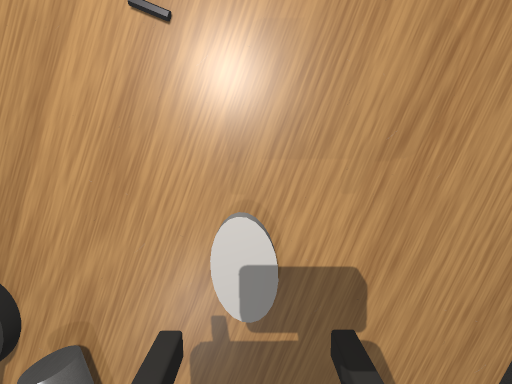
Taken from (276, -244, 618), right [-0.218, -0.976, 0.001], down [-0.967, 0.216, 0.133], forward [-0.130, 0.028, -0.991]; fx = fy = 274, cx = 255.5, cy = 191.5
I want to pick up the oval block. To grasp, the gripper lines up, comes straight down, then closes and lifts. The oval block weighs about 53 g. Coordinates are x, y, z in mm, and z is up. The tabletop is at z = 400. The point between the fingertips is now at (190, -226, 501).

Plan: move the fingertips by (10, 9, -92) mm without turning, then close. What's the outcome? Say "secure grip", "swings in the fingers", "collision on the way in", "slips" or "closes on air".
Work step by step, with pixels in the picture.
Open fingertips: (199, 255) and (286, 255)
Their height above the table: 9 mm
Way in: clear.
The fingers overlap it by 8 mm from their tips.
Width at the pads: 51 mm
Once gripped, the pads press on it about 5° from head-on.
Weight: about 53 g
Center of mass: (244, 266), 9 mm horizontally from the middle of where it's gripped
The pads can hold that.
Answer: secure grip

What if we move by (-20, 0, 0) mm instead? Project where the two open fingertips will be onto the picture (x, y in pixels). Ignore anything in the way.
(193, 380) and (338, 379)

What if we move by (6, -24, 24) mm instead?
(224, 360) and (407, 359)
